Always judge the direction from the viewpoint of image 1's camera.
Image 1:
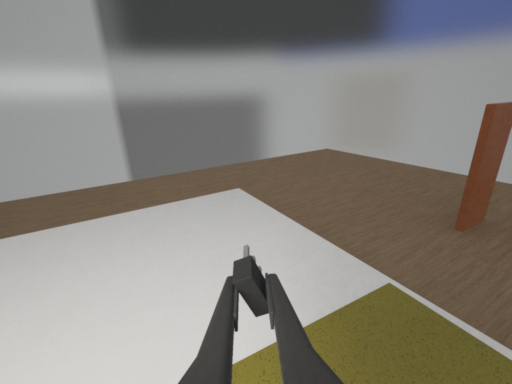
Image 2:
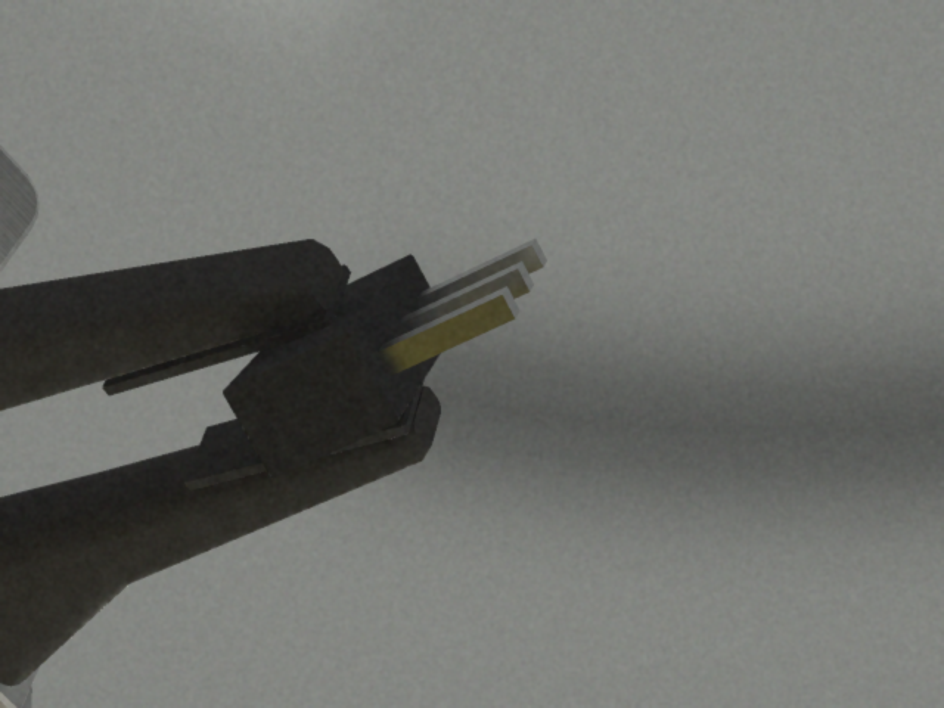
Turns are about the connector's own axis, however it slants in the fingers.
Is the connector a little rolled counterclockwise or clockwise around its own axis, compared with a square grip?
counterclockwise
